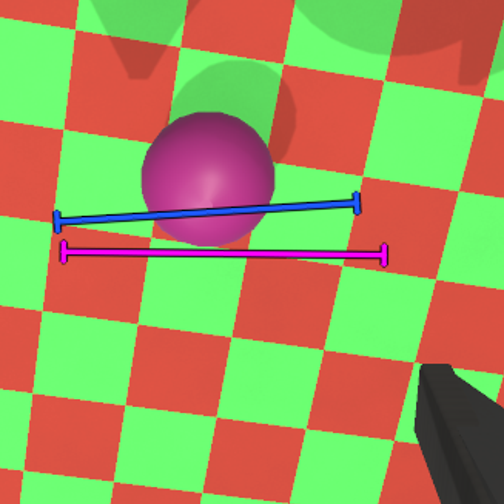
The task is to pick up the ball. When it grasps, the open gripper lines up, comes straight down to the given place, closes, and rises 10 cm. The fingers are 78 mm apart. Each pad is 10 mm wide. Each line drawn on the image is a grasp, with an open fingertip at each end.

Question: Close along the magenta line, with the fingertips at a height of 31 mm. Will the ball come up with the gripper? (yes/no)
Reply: no
